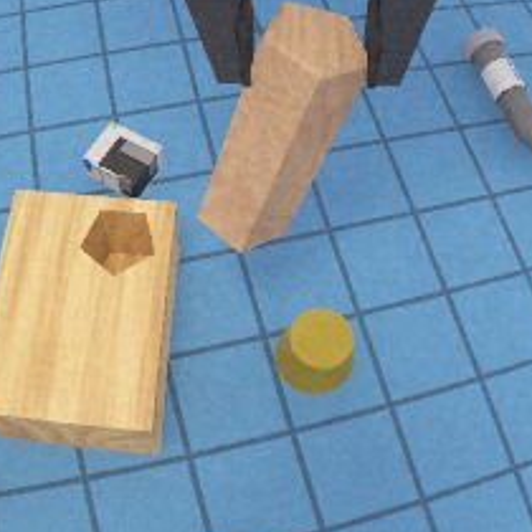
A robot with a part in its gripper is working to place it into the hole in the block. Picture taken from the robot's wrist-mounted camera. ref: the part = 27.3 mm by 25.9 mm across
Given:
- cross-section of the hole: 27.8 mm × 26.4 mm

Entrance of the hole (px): [118, 239]
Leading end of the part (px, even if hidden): [241, 216]
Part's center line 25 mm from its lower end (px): [263, 165]
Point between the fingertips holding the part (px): [309, 62]
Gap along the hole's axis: 39.6 mm
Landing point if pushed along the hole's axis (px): [236, 272]

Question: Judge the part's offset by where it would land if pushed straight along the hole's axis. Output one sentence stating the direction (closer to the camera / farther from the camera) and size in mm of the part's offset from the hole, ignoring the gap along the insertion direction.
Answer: The part is 16.1 mm closer to the camera.

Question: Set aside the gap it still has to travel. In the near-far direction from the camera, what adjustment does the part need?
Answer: Move it farther from the camera.

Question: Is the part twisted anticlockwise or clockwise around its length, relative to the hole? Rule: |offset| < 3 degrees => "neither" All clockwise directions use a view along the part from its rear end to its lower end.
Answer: neither

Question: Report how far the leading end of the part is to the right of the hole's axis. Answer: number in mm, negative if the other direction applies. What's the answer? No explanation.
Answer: 41.0

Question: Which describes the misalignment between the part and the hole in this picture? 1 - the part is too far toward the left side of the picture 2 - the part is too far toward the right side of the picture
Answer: 2

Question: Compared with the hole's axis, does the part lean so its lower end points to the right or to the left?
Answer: Left

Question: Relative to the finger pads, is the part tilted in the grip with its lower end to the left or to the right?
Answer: Left

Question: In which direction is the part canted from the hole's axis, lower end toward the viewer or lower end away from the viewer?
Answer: Toward
